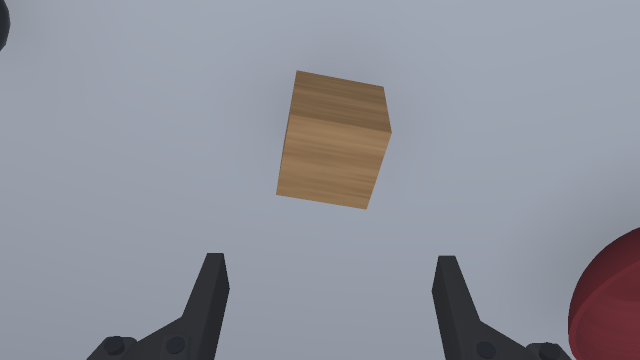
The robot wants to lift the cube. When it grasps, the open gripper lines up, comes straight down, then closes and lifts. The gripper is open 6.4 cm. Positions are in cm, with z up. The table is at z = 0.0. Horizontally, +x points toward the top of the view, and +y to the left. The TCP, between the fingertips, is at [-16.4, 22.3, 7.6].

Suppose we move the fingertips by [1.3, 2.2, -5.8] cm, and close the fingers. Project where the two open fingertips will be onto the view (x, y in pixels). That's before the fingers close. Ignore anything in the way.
[192, 135] and [358, 136]

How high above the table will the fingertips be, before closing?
1.9 cm

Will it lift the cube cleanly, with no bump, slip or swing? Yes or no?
No

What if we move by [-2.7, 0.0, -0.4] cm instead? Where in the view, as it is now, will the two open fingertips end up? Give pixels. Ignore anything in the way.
[237, 315] and [422, 318]

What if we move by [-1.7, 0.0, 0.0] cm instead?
[232, 307] and [427, 310]
